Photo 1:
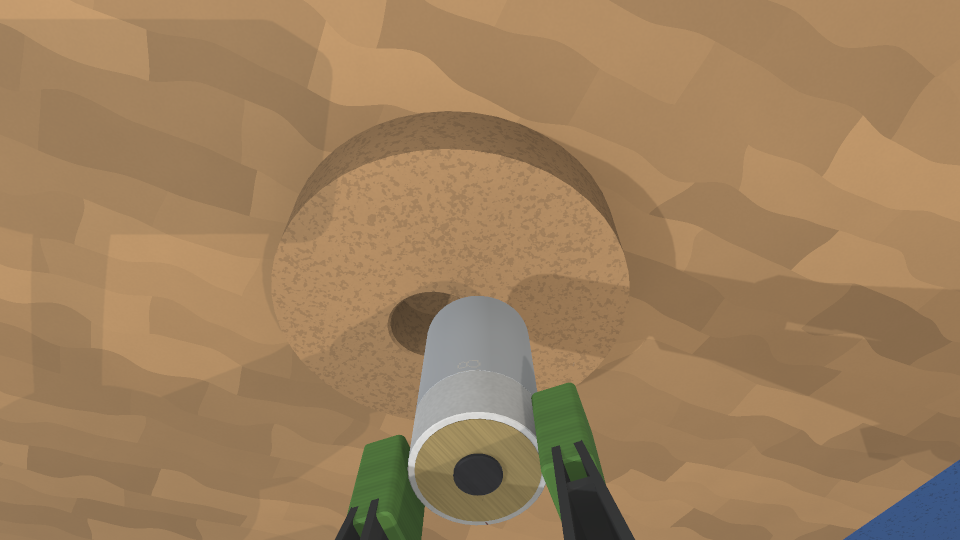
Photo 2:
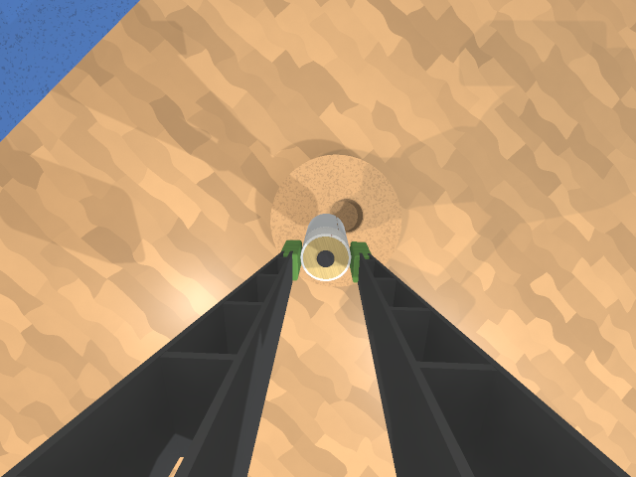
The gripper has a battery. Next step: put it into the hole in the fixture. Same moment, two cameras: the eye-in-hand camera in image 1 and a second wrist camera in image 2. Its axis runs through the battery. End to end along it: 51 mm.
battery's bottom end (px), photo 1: (477, 341)
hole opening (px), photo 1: (434, 327)
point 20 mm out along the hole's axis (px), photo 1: (431, 376)
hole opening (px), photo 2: (346, 215)
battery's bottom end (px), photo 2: (325, 231)
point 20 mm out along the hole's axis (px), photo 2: (351, 214)
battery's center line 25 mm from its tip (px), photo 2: (325, 243)
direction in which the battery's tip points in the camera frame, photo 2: [0.03, -0.30, 0.95]
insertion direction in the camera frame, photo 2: [-0.06, -0.05, 1.00]
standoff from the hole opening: 24.9 mm
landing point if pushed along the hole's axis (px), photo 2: (323, 231)
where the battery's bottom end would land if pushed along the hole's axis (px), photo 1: (477, 280)

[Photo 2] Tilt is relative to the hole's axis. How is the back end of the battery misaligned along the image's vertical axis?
Tilted down

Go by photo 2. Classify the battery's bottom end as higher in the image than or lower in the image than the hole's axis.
lower

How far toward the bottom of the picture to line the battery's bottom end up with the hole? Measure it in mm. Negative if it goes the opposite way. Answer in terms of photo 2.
-12.3

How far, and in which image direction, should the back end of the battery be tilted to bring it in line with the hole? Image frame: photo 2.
4.9° to the right

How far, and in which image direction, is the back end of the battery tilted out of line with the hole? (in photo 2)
4.9° to the left

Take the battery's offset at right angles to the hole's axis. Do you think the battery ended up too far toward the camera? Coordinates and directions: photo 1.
Yes

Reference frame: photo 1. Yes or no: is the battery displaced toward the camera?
Yes
